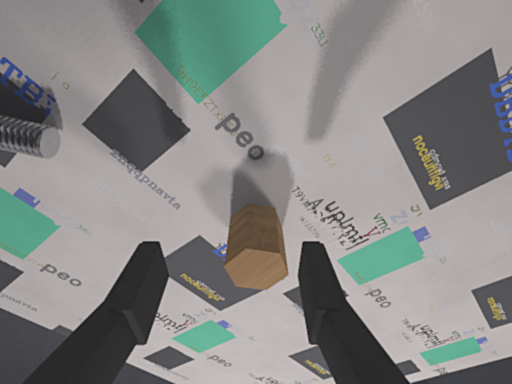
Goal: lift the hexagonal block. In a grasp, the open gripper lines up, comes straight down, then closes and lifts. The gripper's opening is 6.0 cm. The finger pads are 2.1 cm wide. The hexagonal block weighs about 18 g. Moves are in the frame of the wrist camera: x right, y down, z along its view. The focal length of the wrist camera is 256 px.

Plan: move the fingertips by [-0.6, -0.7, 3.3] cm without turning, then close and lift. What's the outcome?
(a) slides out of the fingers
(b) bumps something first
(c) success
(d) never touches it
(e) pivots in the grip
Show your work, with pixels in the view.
Open fingertips: [175, 231] and [279, 231]
Their height above the table: 1.7 cm
Way in: a finger hits the hexagonal block at [283, 273].
Answer: b
